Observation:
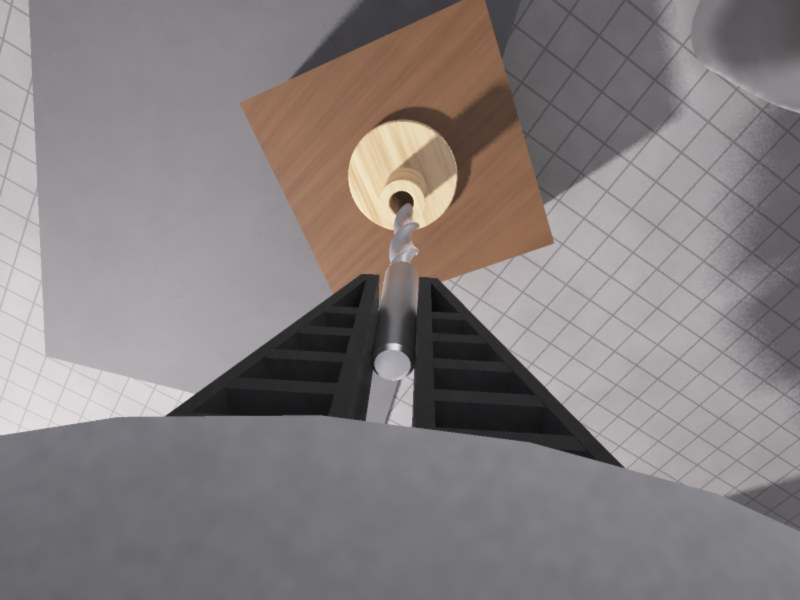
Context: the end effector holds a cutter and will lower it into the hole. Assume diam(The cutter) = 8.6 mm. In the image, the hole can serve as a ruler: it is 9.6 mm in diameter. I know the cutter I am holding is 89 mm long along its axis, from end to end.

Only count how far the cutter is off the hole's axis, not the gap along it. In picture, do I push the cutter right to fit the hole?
No
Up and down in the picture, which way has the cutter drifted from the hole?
Up
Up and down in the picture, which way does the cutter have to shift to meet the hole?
Down
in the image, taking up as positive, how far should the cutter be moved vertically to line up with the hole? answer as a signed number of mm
-1 mm
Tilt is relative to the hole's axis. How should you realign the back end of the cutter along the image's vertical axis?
Tilt it up
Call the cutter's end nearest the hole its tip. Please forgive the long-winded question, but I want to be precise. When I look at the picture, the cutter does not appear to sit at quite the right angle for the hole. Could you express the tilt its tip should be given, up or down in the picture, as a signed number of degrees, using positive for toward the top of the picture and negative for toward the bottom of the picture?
-3°
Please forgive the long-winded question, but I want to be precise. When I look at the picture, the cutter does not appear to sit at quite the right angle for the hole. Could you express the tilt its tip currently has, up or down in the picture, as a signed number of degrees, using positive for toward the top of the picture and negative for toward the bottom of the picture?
+3°
